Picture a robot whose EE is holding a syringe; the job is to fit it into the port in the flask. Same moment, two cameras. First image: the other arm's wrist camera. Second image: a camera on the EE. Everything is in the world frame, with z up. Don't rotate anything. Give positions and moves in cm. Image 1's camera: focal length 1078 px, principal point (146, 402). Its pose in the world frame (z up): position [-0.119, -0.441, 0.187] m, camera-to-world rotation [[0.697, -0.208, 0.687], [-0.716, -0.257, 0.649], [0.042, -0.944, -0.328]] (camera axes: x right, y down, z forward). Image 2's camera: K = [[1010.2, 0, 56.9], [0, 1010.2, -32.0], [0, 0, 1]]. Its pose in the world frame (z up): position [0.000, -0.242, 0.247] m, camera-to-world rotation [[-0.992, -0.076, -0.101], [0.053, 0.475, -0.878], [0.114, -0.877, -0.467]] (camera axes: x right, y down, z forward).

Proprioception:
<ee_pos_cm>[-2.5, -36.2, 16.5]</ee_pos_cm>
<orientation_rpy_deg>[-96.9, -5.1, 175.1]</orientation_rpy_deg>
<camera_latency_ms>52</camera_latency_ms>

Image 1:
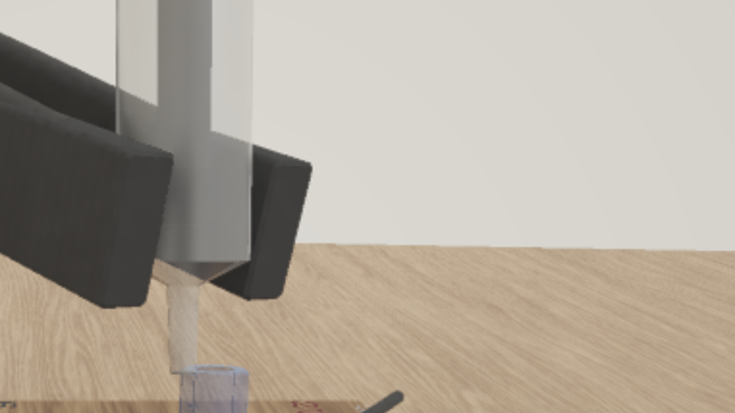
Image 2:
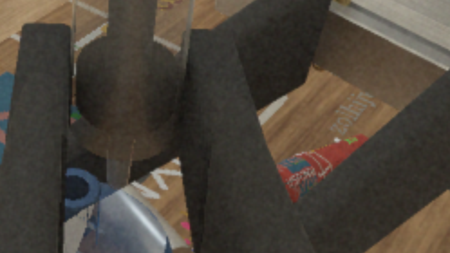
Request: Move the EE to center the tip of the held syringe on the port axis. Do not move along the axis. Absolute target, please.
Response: [-1.8, -36.1, 16.4]
